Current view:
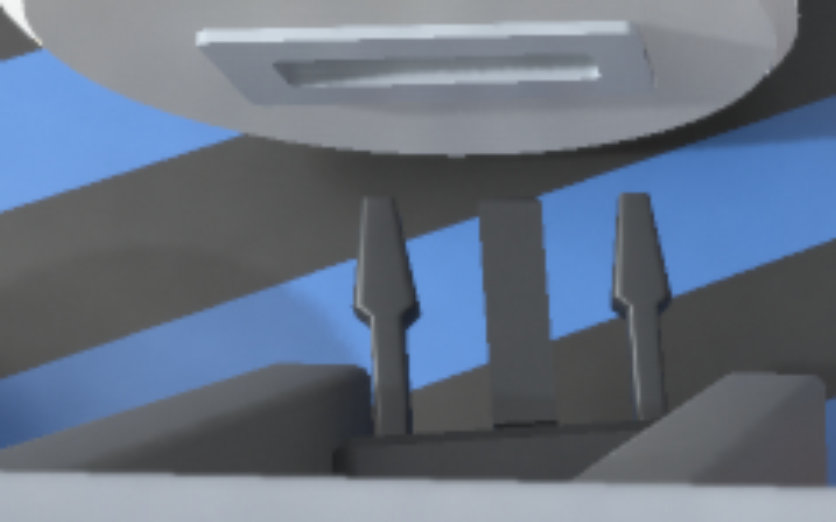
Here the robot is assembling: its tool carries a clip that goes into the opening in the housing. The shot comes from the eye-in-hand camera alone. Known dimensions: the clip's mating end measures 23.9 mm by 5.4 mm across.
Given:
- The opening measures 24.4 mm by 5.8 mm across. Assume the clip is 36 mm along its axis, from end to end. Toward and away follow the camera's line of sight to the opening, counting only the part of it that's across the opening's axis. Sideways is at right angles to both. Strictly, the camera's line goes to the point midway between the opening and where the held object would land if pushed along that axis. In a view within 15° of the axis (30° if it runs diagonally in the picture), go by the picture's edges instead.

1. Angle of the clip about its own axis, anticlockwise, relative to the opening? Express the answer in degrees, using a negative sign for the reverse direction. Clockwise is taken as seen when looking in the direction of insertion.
-9
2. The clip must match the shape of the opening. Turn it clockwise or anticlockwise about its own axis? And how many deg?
anticlockwise, 9°
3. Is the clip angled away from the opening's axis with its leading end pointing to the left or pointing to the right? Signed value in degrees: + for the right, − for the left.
-2
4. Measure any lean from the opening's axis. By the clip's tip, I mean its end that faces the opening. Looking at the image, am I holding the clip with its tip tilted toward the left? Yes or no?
Yes
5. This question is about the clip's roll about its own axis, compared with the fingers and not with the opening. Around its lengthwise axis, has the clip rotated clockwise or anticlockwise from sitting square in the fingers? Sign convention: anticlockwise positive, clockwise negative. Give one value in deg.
-17
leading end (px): [509, 204]
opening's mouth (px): [440, 70]
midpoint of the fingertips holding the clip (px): [555, 472]
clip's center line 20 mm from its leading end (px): [527, 447]
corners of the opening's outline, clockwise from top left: [268, 61], [591, 53], [601, 79], [291, 87]
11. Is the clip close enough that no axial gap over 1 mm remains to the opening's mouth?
no
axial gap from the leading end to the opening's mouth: 11.6 mm
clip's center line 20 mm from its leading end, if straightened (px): [519, 447]
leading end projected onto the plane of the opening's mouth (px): [504, 68]
